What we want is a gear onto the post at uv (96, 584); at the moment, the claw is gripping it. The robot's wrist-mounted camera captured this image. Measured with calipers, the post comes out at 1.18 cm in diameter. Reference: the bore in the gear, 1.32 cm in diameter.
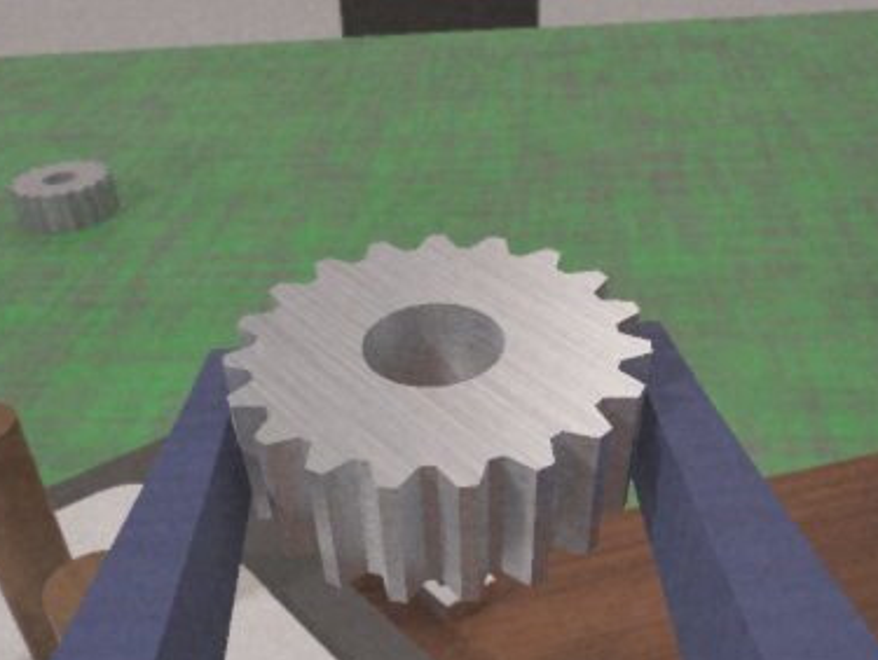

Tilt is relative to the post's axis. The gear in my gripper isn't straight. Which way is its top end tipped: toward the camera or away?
Toward the camera.

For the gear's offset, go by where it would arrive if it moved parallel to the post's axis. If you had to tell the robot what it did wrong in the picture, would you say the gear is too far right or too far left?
I'd say it's too far right.

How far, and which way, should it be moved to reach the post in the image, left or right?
38 mm left

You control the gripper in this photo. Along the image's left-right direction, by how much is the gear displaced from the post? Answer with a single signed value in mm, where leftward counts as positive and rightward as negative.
-38 mm
